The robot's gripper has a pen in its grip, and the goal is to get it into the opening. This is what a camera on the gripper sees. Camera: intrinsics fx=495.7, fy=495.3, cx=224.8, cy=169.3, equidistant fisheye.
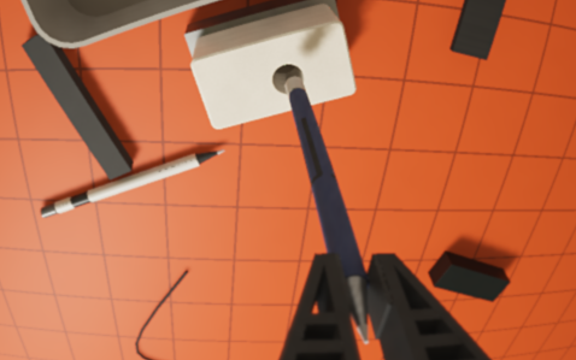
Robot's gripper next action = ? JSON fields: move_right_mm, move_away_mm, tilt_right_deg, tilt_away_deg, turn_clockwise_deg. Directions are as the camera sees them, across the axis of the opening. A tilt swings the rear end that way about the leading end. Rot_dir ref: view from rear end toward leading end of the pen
{"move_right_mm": -1.8, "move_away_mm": 1.9, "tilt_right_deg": 0, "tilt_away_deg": 0, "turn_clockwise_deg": 0}
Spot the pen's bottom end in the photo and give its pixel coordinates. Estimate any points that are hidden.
[294, 84]
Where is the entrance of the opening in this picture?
[288, 79]
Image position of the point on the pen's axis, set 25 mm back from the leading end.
[301, 108]
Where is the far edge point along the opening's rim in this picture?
[292, 93]
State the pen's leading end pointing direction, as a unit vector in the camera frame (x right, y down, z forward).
[0.00, -0.53, 0.85]
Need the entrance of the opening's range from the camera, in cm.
23.6 cm
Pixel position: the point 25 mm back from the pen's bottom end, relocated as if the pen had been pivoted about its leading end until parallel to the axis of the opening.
[301, 108]
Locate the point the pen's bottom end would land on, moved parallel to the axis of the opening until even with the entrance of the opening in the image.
[291, 74]
